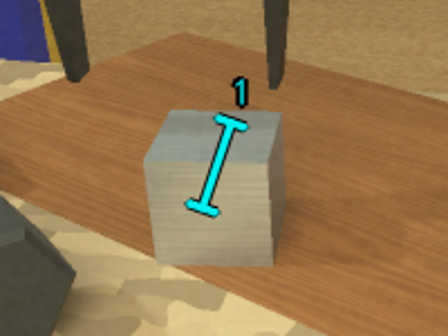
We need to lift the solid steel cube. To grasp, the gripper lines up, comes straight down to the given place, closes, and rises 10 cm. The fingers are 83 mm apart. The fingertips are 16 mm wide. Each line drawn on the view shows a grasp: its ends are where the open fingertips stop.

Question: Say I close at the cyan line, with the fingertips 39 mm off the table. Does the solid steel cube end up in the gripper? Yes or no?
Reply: Yes
